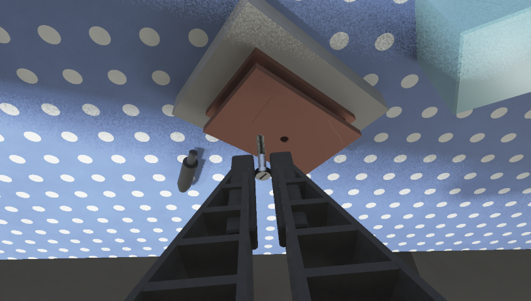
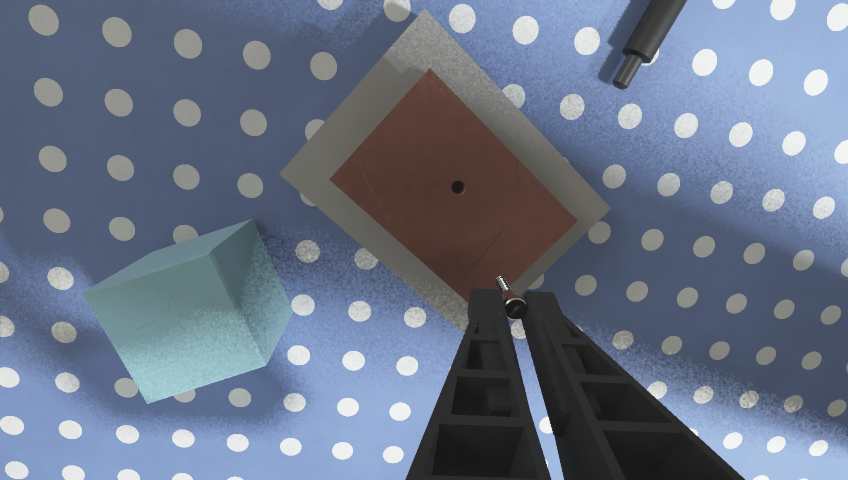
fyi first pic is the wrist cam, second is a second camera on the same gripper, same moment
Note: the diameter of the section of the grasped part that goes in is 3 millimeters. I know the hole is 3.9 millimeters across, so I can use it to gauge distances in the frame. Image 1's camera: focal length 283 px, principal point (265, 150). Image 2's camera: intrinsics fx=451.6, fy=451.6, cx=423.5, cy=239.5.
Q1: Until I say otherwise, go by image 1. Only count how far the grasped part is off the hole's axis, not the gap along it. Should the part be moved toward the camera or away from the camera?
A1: away from the camera
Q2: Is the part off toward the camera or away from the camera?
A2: toward the camera
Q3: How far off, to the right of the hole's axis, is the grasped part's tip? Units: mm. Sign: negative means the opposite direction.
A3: -10.4
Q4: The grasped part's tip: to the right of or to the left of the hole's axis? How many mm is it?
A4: Left, 10.4 mm
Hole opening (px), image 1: (284, 139)
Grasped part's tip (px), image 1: (259, 137)
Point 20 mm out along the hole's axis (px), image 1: (287, 172)
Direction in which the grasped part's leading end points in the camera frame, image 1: [-0.07, -0.75, 0.65]
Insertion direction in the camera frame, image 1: [-0.04, -0.76, 0.65]
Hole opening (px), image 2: (458, 187)
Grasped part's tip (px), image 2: (500, 280)
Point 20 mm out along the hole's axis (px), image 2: (469, 200)
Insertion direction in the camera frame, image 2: [-0.07, -0.27, 0.96]
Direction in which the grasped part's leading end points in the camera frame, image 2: [-0.03, -0.27, 0.96]
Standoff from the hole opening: 18.4 mm
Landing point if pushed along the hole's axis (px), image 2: (486, 259)
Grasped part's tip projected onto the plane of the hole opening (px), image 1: (259, 105)
